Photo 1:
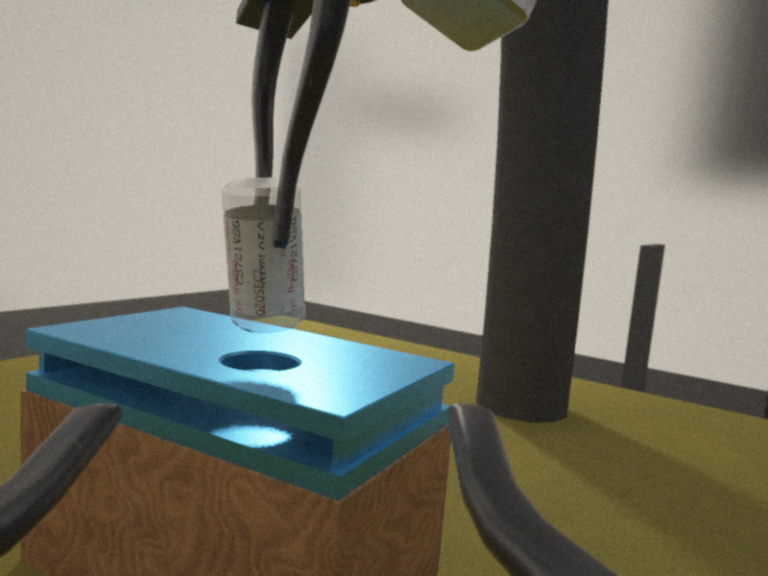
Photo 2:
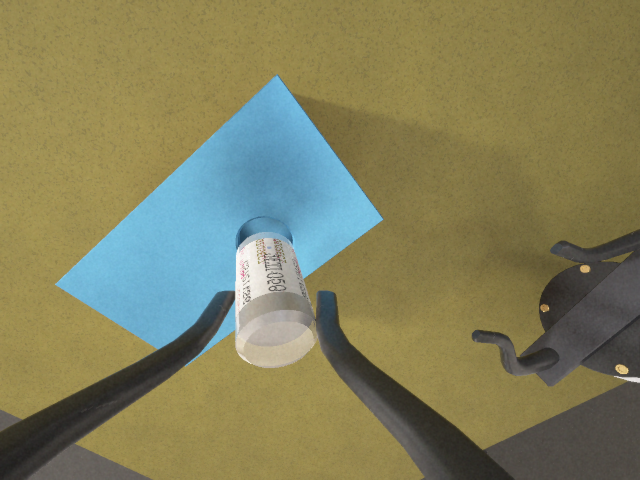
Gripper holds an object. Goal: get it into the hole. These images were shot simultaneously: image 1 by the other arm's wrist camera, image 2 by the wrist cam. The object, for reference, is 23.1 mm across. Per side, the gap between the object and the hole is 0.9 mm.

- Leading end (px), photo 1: [268, 321]
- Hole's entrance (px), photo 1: [260, 360]
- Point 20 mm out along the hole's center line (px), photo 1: [264, 299]
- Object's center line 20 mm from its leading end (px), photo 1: [265, 261]
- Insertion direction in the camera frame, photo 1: [-0.08, 0.99, 0.14]
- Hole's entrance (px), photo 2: [265, 244]
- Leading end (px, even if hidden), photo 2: [265, 253]
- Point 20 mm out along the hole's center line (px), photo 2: [261, 266]
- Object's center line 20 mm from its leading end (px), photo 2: [270, 286]
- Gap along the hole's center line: 13 mm
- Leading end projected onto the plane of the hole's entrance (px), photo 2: [268, 240]
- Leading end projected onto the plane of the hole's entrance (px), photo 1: [266, 361]

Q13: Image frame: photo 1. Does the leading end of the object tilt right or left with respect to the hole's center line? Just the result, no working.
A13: Right

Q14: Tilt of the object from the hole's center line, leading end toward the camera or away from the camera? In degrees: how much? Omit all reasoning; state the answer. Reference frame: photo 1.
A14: 10° away
